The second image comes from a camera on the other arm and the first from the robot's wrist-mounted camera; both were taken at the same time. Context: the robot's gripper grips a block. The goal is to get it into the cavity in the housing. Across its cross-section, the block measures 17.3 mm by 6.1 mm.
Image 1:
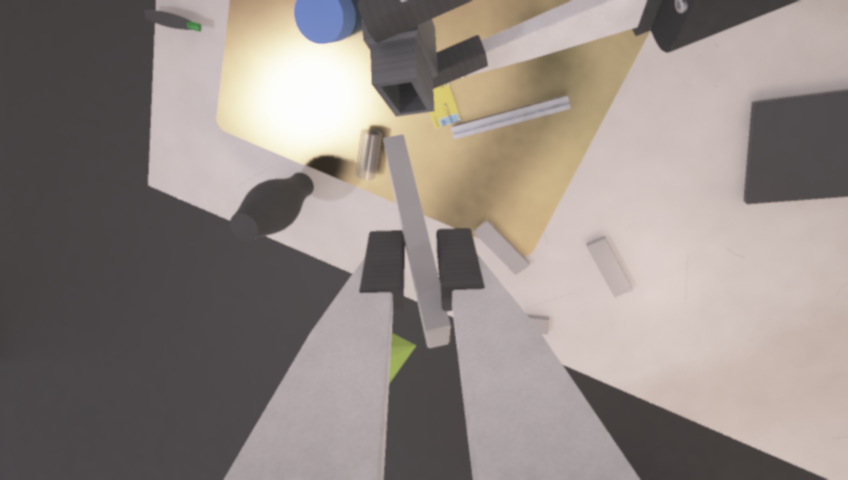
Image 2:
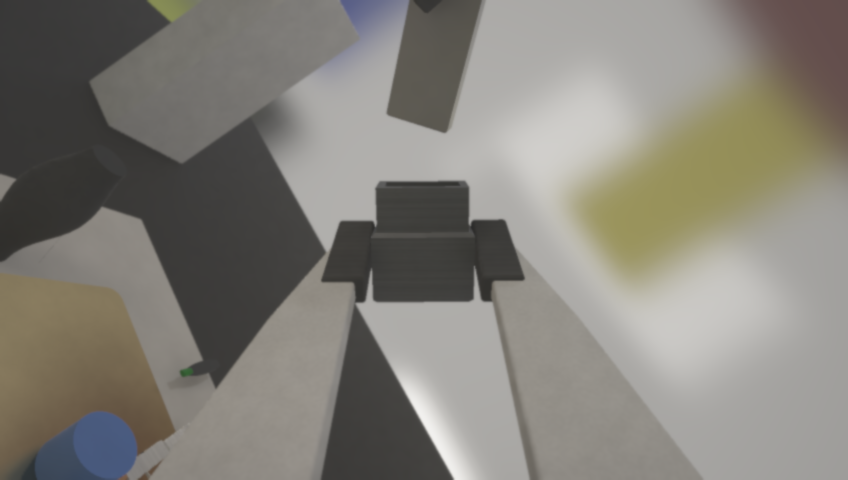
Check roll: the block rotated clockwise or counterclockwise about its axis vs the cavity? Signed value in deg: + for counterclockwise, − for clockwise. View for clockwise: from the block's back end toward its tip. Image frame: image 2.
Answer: -14

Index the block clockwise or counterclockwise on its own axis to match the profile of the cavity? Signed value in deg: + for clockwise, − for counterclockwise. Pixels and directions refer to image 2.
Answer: -14

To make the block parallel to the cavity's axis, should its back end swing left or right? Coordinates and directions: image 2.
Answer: Left

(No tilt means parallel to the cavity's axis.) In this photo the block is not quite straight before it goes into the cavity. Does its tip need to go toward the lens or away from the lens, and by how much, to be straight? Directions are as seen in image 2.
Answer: Toward the lens, 13°

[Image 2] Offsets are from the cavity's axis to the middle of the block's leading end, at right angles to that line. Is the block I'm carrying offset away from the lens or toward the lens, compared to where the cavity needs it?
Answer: It's offset away from the lens.

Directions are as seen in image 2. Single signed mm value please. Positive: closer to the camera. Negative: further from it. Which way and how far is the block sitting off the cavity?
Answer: -4.1
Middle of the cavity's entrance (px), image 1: (405, 98)
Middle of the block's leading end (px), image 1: (395, 152)
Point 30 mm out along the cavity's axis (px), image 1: (409, 194)
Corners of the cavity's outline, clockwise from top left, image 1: (380, 86), (411, 81), (427, 109), (400, 113)
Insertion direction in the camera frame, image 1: [-0.05, -0.99, 0.15]
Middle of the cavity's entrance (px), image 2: (422, 184)
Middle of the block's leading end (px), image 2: (418, 122)
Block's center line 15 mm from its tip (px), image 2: (432, 66)
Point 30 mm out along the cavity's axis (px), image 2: (421, 68)
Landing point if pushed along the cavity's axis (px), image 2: (419, 182)
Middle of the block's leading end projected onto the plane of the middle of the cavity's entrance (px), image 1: (393, 101)

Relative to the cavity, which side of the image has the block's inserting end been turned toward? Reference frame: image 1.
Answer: Left

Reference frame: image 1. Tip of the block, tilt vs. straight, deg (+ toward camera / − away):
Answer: -17°
